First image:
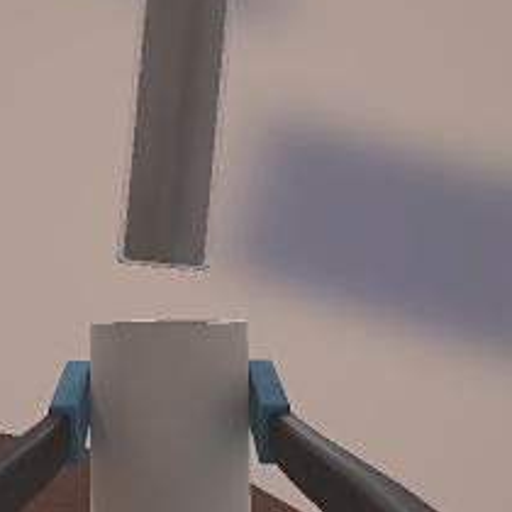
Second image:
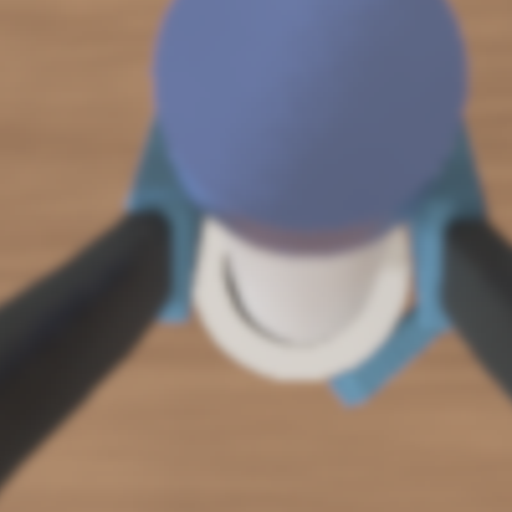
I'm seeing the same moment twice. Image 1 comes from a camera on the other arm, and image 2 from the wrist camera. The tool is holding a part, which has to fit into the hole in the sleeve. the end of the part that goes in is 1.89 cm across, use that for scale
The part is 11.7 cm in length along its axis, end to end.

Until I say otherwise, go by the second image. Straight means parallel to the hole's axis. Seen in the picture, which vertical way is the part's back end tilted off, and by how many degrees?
Up, 7°
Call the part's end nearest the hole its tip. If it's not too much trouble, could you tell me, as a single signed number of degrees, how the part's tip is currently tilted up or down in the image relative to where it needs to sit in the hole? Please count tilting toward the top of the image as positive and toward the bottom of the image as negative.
-7°
